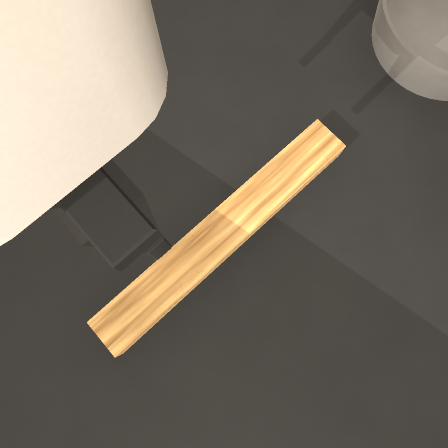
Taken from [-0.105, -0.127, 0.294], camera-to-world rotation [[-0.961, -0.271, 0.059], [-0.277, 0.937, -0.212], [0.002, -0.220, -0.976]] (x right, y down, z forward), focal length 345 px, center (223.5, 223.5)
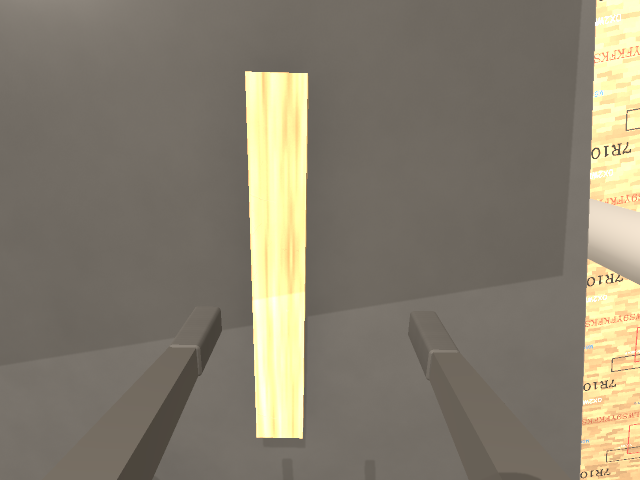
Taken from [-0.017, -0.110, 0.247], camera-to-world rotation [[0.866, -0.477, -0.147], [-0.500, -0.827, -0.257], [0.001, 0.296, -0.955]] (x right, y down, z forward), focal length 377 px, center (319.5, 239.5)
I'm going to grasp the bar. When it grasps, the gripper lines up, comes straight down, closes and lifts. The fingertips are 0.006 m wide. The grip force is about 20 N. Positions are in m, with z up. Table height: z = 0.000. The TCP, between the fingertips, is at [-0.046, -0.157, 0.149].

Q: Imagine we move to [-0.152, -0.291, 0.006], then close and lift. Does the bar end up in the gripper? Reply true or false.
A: true

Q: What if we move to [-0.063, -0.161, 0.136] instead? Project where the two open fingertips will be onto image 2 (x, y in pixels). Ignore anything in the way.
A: [194, 331] and [357, 334]

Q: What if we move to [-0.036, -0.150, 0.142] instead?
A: [239, 274] and [421, 278]

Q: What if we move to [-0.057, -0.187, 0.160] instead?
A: [239, 435] and [429, 439]

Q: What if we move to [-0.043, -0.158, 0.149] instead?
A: [233, 316] and [420, 320]

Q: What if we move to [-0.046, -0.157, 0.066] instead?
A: [262, 237] and [371, 240]

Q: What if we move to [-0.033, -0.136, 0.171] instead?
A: [189, 270] and [441, 275]

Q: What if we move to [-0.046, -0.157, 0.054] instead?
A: [265, 231] and [368, 233]

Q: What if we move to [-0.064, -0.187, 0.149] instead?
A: [227, 416] and [398, 420]
